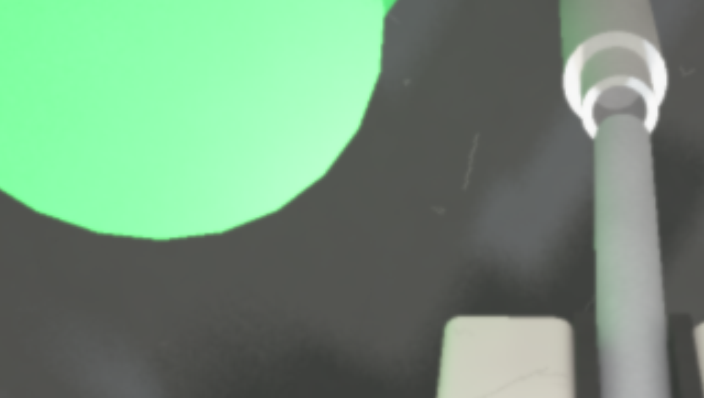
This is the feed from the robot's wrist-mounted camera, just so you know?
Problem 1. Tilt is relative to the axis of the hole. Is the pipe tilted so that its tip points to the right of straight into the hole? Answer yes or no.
yes
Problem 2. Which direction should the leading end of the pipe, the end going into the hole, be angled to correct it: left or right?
left
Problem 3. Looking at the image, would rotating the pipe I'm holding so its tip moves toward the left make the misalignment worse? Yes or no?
No
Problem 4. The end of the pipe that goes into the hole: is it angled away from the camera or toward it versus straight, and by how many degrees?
Toward the camera, 4.5°
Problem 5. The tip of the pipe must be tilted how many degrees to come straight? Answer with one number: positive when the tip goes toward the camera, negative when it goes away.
-4.5°
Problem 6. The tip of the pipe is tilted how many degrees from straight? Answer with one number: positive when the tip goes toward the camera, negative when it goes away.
+4.5°
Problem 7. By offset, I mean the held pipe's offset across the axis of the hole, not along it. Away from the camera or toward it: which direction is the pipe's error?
Away from the camera.
